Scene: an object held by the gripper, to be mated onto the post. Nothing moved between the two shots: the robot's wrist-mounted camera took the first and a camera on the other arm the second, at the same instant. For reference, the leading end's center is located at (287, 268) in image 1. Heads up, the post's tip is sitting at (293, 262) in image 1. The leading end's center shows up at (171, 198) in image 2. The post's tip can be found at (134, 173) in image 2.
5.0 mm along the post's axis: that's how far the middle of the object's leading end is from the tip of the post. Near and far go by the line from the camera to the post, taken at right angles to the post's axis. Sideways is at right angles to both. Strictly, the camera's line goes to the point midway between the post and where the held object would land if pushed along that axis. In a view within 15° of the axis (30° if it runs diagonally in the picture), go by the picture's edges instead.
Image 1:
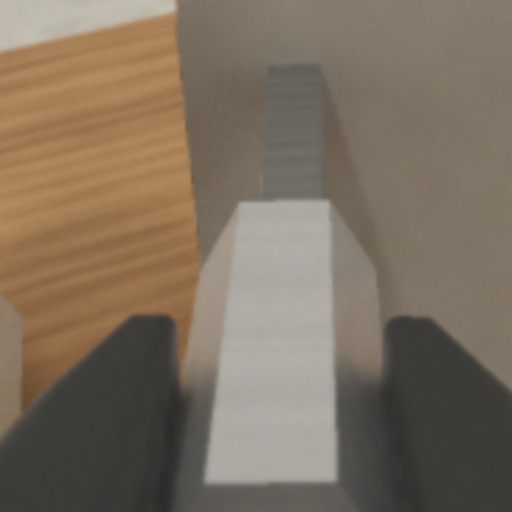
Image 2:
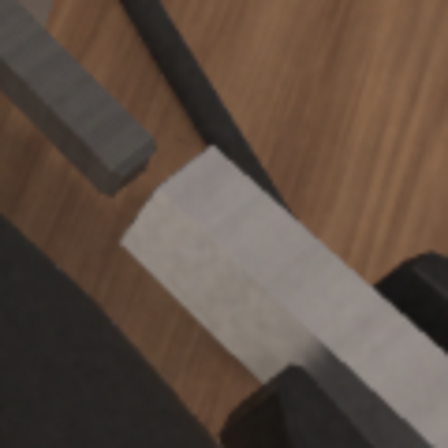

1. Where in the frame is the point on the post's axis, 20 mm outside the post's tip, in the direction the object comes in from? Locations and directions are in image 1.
(292, 402)
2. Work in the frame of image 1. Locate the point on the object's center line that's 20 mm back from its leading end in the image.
(282, 397)
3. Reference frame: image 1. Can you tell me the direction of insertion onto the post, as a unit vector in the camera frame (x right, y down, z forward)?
[0.03, -0.46, 0.89]
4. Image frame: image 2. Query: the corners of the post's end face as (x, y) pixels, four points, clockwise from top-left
(121, 176), (157, 148), (146, 170), (112, 198)
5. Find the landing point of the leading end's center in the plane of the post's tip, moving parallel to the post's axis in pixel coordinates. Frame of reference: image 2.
(137, 163)
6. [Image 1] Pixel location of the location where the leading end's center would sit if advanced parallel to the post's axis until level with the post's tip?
(287, 238)
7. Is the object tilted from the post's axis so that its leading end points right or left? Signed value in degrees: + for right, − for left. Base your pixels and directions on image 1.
1
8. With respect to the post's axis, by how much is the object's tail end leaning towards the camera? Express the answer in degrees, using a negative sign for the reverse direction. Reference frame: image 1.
5
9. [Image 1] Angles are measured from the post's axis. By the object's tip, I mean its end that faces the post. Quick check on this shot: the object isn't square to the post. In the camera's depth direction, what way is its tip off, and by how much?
Away from the camera, 5°
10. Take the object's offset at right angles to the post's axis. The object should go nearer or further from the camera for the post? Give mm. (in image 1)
Further, 2.7 mm.
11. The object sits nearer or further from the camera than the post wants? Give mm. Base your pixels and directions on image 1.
Nearer, 2.7 mm.
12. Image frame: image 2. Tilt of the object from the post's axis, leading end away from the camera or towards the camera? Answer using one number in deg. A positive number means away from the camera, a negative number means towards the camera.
5
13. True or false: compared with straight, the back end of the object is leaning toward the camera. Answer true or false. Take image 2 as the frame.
true
